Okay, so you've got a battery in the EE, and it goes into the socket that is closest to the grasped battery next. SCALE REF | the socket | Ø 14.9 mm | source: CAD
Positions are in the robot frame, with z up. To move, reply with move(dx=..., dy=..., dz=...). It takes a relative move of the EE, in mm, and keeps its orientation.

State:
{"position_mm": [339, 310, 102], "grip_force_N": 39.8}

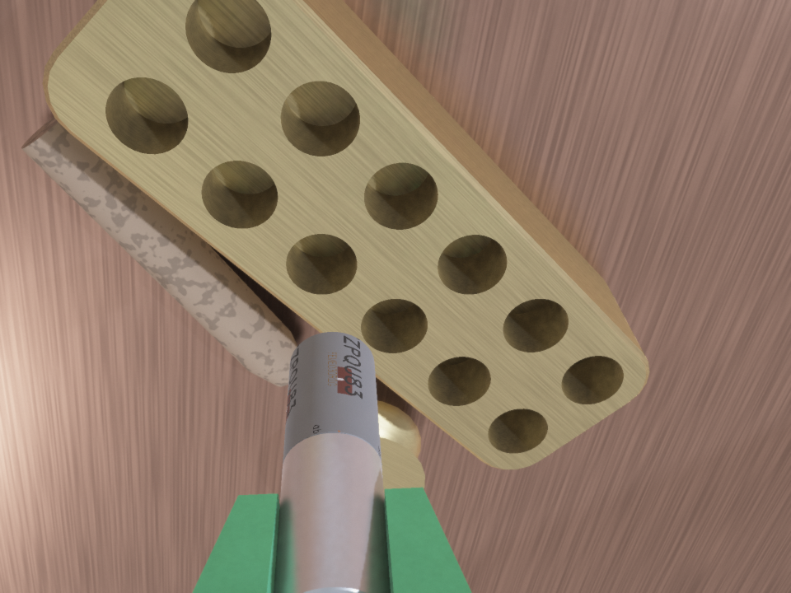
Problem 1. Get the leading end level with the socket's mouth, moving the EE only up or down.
move(dx=0, dy=0, dz=-37)
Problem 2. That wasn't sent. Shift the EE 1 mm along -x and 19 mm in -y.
move(dx=-1, dy=-19, dz=0)
